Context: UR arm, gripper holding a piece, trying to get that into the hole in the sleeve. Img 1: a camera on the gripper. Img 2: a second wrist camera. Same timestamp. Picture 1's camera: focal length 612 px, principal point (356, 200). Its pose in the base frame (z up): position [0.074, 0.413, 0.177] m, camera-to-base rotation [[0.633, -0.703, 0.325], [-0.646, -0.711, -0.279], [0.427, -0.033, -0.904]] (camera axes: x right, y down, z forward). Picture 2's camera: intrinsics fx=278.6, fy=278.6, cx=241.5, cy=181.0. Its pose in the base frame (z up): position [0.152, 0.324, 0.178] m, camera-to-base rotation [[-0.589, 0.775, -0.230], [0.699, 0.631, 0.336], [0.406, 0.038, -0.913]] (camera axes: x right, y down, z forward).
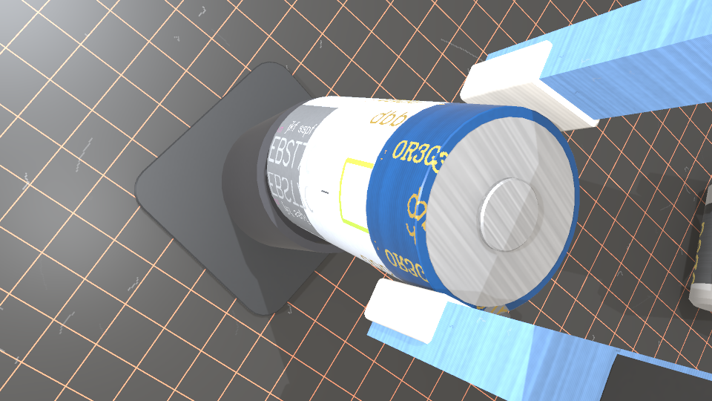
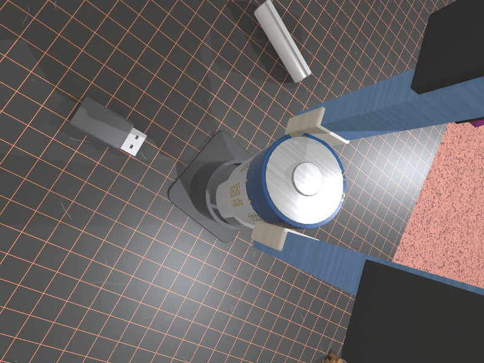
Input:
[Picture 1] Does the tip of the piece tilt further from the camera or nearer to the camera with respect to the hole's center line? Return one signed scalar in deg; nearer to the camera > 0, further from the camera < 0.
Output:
1
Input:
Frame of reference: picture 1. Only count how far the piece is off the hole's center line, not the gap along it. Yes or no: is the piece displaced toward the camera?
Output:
Yes
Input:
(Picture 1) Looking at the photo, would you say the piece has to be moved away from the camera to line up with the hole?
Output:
Yes
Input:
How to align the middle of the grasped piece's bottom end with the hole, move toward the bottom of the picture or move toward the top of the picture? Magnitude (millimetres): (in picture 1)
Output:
down, 2.3 mm
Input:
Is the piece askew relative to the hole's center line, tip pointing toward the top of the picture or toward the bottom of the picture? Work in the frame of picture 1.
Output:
up
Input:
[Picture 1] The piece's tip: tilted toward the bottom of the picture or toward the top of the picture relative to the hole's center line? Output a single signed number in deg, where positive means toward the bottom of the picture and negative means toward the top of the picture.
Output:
-12
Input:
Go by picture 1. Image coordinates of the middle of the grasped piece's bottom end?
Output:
(331, 165)
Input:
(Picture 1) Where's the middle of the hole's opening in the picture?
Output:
(332, 174)
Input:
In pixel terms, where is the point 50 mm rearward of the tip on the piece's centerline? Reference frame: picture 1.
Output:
(461, 201)
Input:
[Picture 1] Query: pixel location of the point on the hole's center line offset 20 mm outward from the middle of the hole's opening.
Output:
(368, 168)
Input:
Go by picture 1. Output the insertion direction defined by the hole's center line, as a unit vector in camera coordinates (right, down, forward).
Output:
[-0.43, 0.03, 0.90]
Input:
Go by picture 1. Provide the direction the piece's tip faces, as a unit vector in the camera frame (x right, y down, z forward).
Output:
[-0.47, -0.17, 0.86]
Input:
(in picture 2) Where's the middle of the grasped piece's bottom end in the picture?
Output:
(245, 198)
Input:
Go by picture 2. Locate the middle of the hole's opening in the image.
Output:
(239, 194)
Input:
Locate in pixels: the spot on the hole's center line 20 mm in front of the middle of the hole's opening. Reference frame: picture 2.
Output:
(256, 197)
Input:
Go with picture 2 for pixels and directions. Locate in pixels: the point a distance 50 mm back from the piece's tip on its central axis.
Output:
(290, 184)
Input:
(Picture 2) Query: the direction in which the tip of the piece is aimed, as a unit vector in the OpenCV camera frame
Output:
[-0.32, 0.16, 0.93]
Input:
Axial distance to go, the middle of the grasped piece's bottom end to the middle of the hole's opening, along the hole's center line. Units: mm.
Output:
3.4 mm
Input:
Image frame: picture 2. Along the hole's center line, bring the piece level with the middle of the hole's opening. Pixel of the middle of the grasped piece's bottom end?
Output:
(242, 197)
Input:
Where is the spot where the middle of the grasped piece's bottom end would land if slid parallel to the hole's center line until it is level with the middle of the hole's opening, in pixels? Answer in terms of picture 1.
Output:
(325, 166)
